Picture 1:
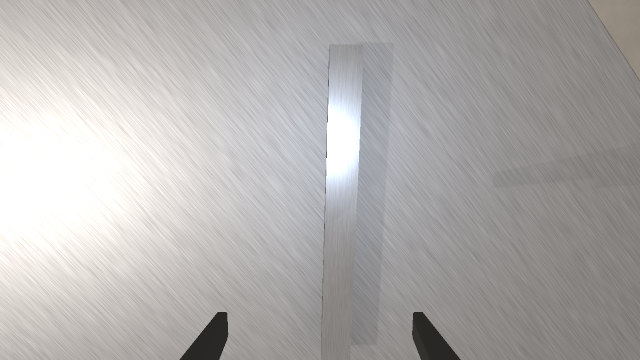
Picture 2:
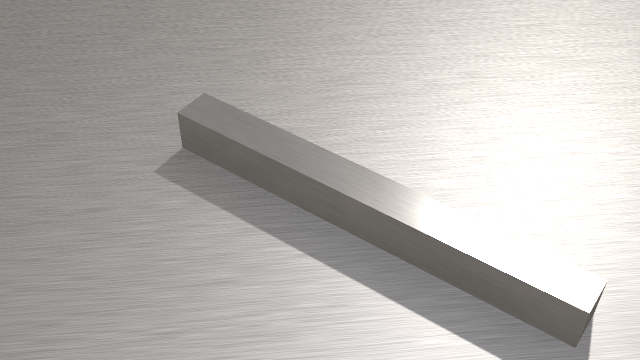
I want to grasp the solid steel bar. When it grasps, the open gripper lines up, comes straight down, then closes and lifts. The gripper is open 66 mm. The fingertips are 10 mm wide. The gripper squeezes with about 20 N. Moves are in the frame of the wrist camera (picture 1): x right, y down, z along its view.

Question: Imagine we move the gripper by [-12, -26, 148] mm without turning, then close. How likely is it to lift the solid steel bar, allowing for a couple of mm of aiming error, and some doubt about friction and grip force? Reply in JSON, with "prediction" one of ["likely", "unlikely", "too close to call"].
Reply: {"prediction": "unlikely"}

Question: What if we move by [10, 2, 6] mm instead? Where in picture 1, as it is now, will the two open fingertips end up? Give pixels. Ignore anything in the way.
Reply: [257, 322] and [433, 323]

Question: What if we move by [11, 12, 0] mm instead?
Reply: [257, 357] and [442, 357]
